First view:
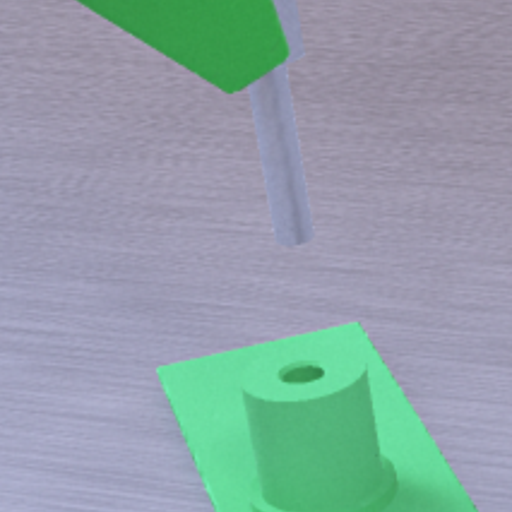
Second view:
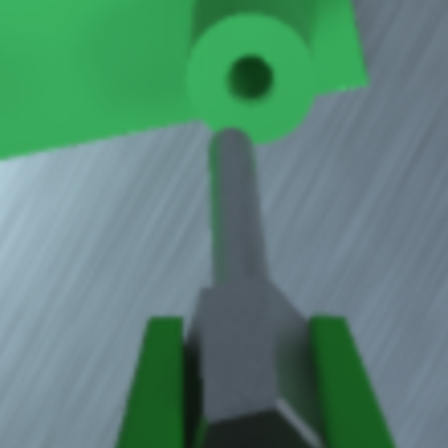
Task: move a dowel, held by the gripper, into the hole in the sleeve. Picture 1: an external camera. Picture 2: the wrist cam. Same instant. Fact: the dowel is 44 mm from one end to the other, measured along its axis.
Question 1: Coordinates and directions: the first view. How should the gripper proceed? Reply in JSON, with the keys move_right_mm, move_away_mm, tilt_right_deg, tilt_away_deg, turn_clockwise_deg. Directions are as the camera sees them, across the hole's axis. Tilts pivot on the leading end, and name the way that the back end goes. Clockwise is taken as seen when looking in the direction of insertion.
{"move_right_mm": -2.2, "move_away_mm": -3.0, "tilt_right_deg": 0, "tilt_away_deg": 2, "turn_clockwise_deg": 0}
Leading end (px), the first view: x=294, y=237
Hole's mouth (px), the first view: x=303, y=371
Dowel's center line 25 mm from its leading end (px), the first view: x=268, y=84
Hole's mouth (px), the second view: x=251, y=79
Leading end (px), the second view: x=231, y=150
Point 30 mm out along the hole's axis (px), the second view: x=257, y=212
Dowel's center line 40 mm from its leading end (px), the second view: x=253, y=434
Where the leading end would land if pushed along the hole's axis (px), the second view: x=230, y=65
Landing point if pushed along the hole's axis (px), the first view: x=315, y=361
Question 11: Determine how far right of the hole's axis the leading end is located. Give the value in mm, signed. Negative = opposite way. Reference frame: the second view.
-3.1
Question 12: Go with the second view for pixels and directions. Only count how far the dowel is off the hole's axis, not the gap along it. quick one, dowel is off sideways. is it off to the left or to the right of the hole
to the left
